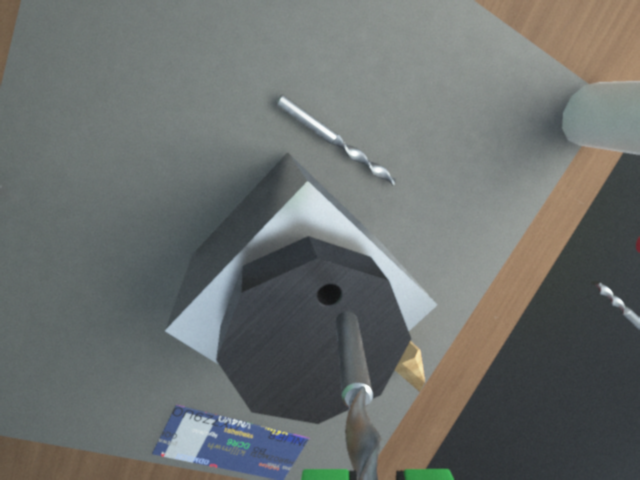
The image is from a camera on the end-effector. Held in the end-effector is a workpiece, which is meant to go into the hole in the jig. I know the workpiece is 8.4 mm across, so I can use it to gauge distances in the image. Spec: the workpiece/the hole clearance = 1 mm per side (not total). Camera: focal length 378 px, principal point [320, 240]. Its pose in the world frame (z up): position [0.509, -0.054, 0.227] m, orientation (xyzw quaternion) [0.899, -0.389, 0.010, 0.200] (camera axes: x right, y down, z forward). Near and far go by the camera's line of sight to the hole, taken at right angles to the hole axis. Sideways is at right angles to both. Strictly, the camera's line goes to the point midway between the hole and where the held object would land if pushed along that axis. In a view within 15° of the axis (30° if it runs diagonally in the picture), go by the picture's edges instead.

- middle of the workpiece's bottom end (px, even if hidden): [346, 320]
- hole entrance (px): [329, 295]
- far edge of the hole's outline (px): [333, 305]
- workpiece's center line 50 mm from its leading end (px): [359, 412]
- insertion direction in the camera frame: [-0.17, -0.35, 0.92]
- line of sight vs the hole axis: 31 deg
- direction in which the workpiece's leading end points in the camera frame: [0.00, -0.27, 0.96]
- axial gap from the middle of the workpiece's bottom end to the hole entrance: 18.4 mm
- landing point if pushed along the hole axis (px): [336, 296]
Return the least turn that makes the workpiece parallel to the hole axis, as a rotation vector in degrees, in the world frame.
[11, 3, 0]
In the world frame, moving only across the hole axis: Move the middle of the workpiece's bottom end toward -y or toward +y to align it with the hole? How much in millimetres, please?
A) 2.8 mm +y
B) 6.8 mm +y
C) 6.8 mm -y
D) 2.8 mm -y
A
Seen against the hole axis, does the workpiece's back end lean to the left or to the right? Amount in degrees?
left, 8 deg
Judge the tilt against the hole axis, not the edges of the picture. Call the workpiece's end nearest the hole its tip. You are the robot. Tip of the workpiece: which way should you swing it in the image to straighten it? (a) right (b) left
b
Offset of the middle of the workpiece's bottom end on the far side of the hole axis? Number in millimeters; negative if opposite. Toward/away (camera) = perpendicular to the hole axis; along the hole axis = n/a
1.9
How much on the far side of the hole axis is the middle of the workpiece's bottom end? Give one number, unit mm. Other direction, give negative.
1.9
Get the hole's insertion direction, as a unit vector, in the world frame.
[0.00, 0.00, -1.00]
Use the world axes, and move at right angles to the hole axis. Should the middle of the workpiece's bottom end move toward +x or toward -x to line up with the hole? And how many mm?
-x, 1.5 mm
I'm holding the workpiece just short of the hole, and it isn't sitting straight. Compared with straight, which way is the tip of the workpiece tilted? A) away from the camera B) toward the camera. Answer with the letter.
A
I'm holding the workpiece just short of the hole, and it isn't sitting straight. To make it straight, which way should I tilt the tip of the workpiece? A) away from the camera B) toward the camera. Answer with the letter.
B
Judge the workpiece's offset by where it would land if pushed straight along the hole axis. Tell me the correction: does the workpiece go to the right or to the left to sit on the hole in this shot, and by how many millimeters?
To the left, 2.5 millimeters
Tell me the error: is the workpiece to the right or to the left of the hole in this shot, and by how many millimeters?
To the right, 2.5 millimeters
